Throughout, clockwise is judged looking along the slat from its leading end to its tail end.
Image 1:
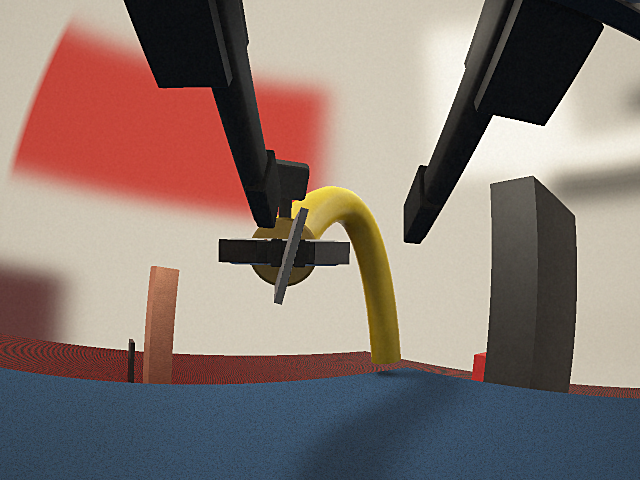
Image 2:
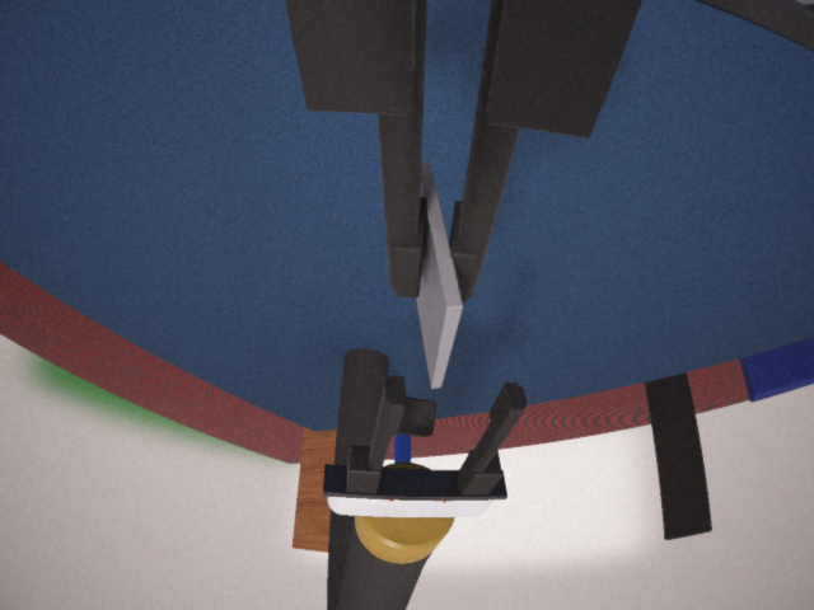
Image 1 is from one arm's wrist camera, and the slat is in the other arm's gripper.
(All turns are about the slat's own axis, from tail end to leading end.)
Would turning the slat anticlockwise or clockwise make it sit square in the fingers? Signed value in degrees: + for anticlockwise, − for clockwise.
+14.9
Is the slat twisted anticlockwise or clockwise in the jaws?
Clockwise
